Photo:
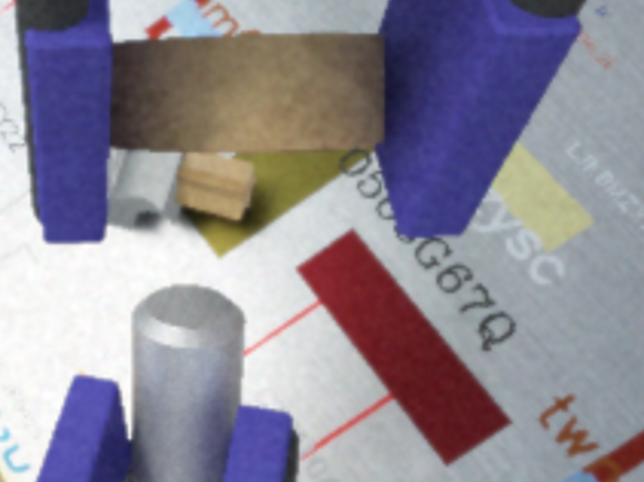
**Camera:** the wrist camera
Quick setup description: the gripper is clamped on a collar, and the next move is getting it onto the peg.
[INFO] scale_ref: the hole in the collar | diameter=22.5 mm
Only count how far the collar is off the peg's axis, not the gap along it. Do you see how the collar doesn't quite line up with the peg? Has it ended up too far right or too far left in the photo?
It's ended up too far right.
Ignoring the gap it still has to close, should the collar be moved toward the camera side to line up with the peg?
No
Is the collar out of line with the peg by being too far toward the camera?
Yes
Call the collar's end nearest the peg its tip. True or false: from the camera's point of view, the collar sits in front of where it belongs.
True
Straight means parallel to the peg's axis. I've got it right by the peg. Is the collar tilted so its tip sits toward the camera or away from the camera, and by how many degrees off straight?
Tip toward the camera, 17°
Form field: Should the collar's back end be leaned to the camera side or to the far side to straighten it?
The back end should be leaned 17° to the camera side.
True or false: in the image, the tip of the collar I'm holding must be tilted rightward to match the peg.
False
